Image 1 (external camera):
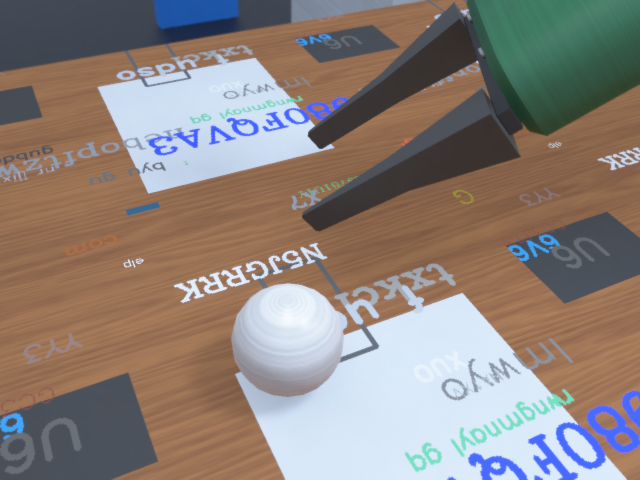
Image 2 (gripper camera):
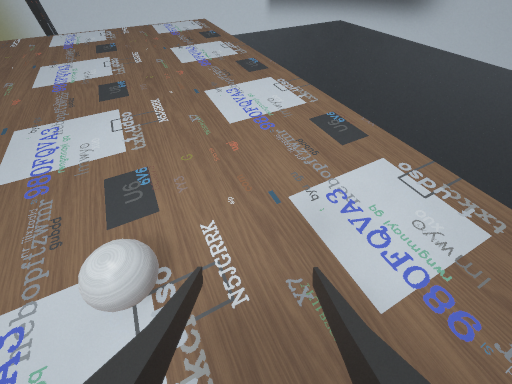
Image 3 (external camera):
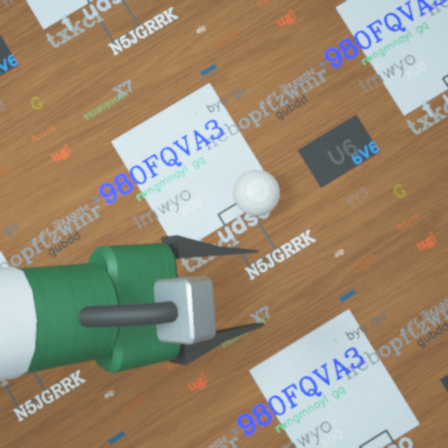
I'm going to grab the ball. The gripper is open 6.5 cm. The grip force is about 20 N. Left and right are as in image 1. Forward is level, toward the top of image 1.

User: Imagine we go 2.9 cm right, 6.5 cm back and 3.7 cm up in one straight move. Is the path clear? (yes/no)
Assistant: yes
